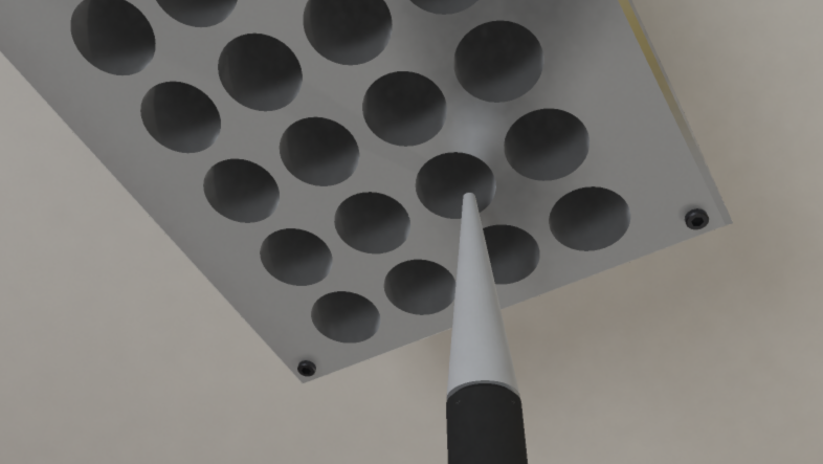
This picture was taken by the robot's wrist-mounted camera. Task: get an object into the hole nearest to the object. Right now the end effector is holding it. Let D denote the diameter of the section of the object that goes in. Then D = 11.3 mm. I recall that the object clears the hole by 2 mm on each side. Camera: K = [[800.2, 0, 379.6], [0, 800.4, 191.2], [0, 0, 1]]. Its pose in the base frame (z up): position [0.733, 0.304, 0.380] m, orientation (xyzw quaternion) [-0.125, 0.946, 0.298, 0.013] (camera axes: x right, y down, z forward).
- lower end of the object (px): (469,196)
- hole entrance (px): (455,186)
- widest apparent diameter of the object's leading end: 12 px
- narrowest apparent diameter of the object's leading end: 8 px
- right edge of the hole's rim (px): (496,187)
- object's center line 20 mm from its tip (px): (475,282)
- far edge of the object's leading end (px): (468,200)
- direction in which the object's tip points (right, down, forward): [0.02, -0.74, 0.67]
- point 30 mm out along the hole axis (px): (451,290)
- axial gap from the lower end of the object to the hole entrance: 1.3 mm
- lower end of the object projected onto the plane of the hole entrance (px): (469,192)
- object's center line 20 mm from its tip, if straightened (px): (468,263)
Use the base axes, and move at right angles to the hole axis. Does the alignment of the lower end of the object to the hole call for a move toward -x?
no
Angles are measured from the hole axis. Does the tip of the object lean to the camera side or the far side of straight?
It leans to the camera side, by 14°.
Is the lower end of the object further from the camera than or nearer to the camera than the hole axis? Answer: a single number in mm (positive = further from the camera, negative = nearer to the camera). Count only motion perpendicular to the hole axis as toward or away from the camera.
+1.4
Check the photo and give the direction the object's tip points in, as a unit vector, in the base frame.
[0.12, -0.21, -0.97]
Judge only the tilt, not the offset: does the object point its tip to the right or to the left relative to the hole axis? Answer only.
left
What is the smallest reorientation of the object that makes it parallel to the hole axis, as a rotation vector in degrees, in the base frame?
[12, 7, 0]
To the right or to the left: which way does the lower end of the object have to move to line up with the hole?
left
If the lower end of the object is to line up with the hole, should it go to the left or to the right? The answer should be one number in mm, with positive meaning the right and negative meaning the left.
-2.7
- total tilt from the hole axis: 14°
